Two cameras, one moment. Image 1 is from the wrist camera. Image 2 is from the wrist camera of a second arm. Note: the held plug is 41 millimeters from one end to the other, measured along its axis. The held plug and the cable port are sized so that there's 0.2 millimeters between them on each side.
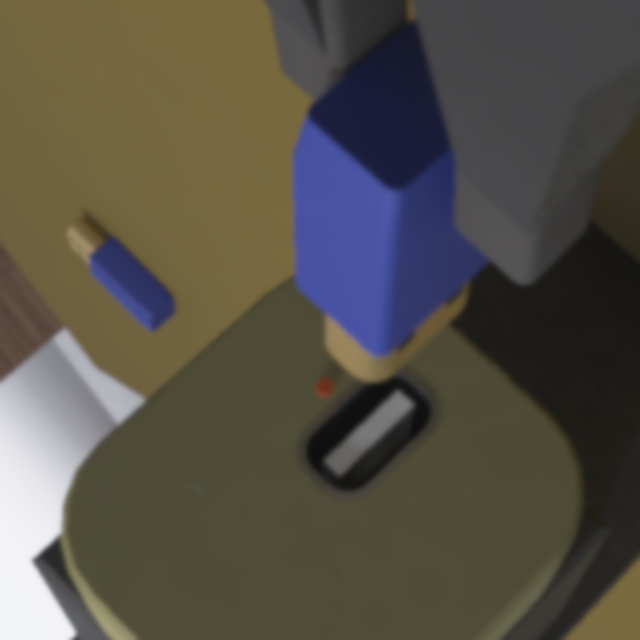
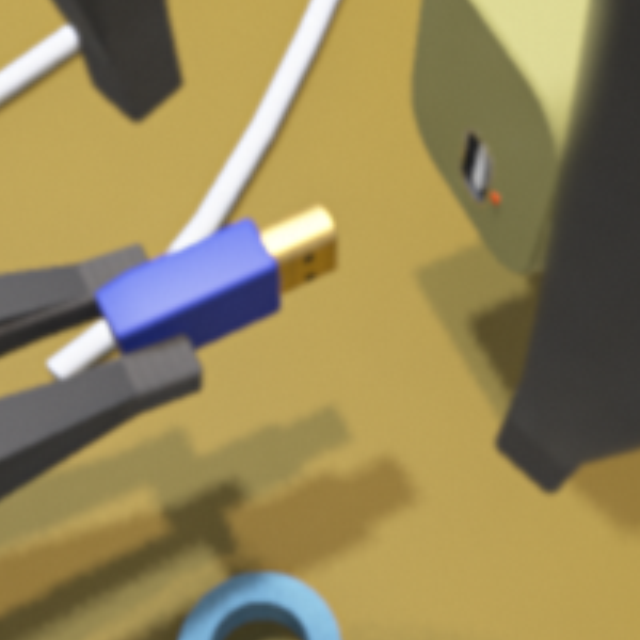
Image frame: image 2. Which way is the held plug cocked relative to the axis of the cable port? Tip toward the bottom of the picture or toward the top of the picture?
Up
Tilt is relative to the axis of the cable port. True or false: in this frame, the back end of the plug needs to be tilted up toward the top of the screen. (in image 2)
True
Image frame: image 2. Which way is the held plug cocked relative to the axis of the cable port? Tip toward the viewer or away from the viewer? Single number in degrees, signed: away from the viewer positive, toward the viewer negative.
0
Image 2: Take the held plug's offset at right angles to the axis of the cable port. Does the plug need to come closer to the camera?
Yes.
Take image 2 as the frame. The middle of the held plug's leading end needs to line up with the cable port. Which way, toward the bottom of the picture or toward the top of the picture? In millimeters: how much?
Up, 1 mm
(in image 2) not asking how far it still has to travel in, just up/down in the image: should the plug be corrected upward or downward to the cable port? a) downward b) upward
b
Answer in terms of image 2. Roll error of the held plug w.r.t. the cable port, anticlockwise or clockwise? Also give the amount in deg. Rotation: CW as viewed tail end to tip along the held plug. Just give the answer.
0 deg
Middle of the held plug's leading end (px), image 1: x=396, y=316
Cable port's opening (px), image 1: x=369, y=430
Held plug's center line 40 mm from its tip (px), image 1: x=419, y=96
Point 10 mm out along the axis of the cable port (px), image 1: x=372, y=400
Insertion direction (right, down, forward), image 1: [-0.07, 0.42, 0.91]
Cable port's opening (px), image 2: x=476, y=168
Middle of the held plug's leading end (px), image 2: x=327, y=237
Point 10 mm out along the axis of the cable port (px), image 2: x=426, y=189
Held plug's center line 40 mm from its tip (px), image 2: x=116, y=333
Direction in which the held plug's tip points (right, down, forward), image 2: [0.88, -0.42, 0.22]
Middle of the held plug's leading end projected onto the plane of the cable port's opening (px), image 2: x=474, y=176
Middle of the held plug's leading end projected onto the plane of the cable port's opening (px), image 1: x=385, y=415
